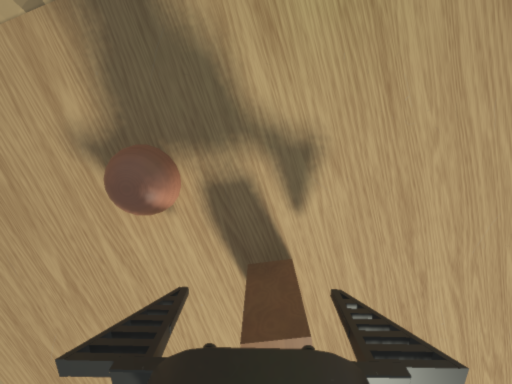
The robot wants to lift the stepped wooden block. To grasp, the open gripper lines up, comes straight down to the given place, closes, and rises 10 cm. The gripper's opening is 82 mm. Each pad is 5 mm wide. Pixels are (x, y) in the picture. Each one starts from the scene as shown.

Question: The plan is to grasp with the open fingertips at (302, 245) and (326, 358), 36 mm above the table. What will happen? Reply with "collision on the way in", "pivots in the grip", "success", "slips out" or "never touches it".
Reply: never touches it

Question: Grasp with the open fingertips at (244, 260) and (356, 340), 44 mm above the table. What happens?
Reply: It slips out as the fingers close.

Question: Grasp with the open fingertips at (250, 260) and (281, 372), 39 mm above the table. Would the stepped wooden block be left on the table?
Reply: No.

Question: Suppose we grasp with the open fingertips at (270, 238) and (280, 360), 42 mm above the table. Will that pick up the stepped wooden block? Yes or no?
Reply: Yes

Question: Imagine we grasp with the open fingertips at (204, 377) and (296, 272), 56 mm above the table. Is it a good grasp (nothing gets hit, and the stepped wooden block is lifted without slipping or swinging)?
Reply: No

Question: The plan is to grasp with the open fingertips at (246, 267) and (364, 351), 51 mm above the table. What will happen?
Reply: It slips out as the fingers close.

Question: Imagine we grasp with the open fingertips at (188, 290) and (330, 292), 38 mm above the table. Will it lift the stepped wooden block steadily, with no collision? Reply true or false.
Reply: false
